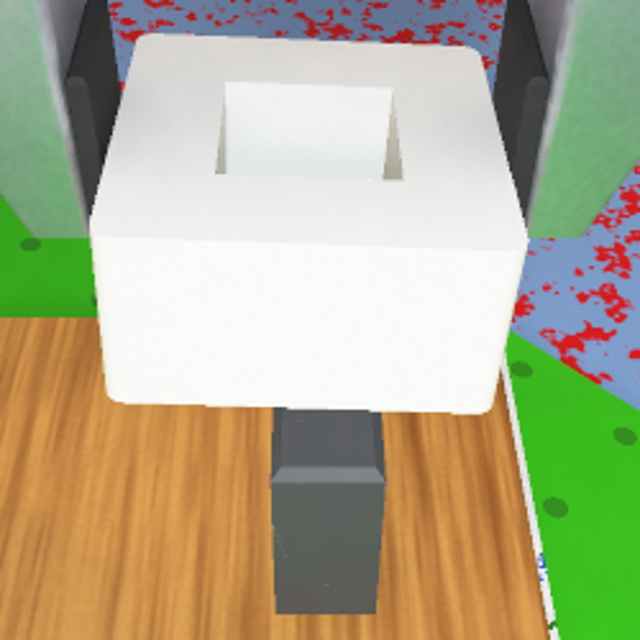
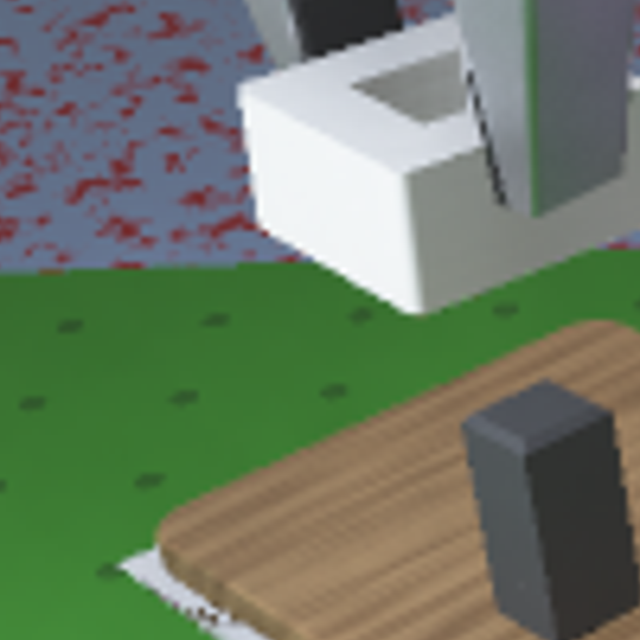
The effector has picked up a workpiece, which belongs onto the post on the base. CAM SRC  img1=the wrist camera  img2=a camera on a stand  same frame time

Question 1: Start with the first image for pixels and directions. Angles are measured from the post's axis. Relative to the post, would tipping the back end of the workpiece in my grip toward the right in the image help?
No
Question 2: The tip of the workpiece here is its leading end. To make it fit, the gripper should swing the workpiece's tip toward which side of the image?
Right
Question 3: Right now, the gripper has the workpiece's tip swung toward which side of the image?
Left
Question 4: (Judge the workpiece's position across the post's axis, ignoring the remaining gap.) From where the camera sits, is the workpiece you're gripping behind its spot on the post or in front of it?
In front
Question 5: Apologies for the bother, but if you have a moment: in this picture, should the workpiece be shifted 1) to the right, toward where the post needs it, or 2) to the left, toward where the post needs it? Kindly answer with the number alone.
1
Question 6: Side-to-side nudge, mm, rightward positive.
3 mm
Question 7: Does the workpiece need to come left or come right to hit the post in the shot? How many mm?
Right, 3 mm
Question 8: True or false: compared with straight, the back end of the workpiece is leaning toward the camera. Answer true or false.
false
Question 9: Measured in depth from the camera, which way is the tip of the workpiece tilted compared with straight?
Toward the camera
